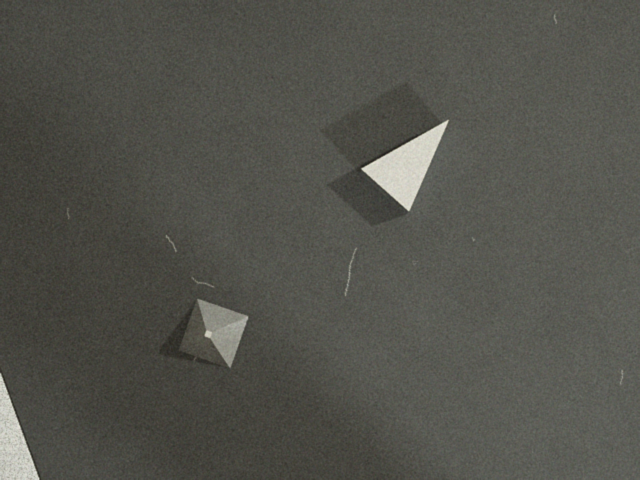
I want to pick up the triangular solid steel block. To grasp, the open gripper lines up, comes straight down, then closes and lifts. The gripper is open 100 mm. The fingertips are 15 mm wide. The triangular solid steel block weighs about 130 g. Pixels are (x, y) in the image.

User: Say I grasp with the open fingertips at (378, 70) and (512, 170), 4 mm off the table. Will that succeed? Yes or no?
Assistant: Yes
